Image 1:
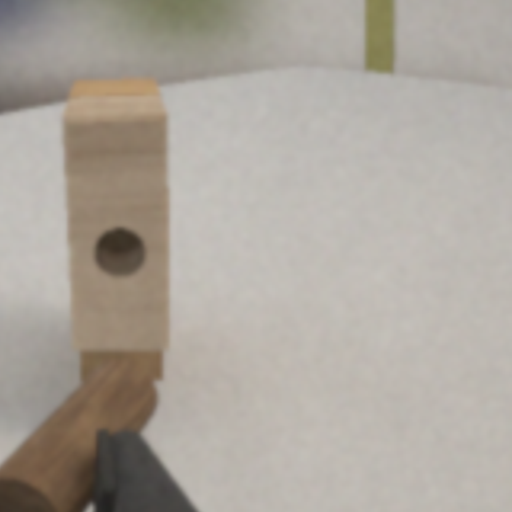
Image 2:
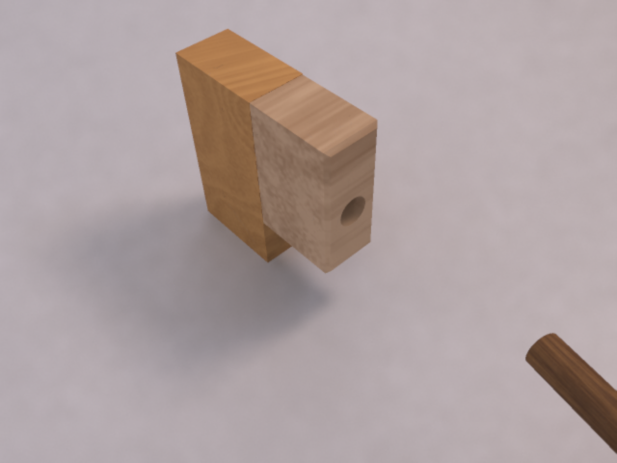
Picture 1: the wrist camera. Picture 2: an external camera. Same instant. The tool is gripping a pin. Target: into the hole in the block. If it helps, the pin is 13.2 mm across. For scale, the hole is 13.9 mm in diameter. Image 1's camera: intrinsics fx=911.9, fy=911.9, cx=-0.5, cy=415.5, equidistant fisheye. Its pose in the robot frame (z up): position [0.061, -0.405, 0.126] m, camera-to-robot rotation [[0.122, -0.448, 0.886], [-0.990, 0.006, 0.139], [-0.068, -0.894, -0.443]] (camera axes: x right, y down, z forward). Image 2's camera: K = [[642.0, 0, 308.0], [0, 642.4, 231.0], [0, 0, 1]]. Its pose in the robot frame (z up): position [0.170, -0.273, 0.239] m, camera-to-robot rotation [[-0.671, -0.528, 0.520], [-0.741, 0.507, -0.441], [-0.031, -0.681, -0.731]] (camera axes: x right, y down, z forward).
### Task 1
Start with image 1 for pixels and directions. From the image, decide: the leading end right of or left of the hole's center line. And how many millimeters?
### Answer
0.5 mm right
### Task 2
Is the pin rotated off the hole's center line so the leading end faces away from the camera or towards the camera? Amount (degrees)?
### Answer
6° away
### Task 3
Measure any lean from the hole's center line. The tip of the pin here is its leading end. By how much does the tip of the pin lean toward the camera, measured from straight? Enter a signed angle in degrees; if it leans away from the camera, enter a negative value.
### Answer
-6°
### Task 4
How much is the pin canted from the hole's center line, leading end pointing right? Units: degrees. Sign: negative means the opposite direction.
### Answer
15
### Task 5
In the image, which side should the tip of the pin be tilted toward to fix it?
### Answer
Left
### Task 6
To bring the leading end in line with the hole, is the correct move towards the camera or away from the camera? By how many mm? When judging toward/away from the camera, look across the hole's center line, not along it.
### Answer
0.8 mm towards
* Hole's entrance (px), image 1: [119, 252]
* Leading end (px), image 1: [122, 395]
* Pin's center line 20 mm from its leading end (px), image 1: [89, 435]
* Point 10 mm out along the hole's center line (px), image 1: [119, 263]
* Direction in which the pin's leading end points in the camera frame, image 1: [0.38, -0.33, 0.86]
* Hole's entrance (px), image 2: [353, 211]
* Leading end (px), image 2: [541, 348]
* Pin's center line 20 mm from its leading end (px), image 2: [587, 393]
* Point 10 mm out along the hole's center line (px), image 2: [371, 224]
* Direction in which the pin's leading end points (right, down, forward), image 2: [-0.45, -0.56, 0.69]
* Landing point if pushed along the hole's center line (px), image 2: [353, 212]
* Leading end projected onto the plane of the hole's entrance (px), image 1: [121, 255]
